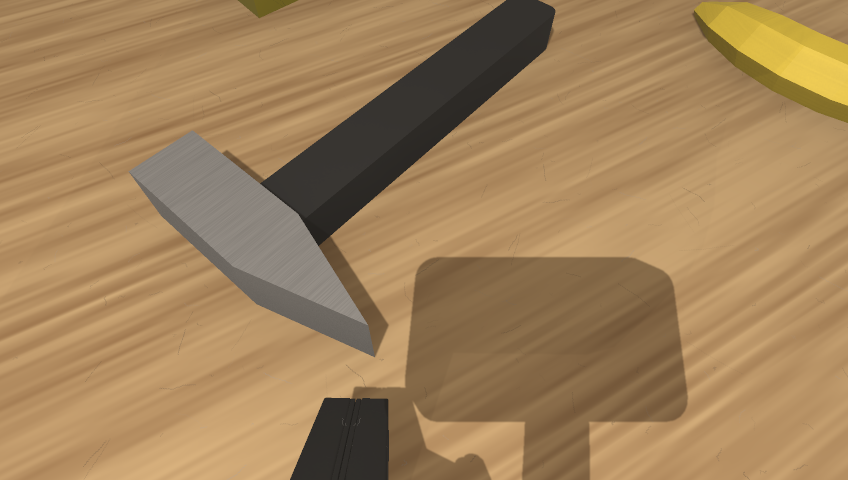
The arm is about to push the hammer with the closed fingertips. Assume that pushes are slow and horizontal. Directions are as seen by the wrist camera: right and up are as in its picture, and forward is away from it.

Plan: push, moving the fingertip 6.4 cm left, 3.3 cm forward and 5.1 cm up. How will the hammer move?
It slides along with almost no turn.
